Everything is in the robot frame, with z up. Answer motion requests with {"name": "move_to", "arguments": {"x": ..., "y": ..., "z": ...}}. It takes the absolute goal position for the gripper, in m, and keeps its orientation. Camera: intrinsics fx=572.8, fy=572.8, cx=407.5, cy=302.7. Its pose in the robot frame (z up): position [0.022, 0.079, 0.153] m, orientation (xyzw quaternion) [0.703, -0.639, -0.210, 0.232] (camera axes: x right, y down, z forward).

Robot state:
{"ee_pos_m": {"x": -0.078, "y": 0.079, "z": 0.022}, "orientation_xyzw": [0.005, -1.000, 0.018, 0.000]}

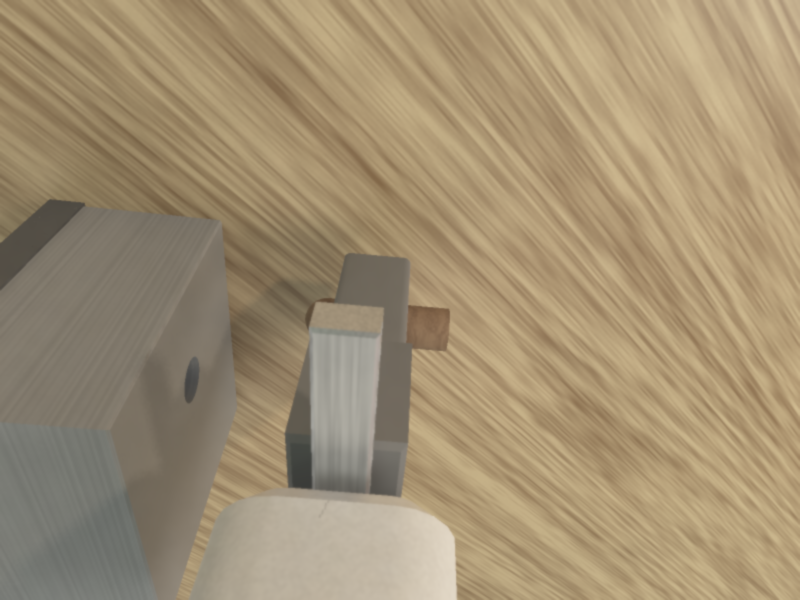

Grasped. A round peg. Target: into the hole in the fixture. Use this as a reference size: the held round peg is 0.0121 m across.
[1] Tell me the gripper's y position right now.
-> 0.079
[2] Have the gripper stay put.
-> {"name": "move_to", "arguments": {"x": -0.078, "y": 0.079, "z": 0.022}}
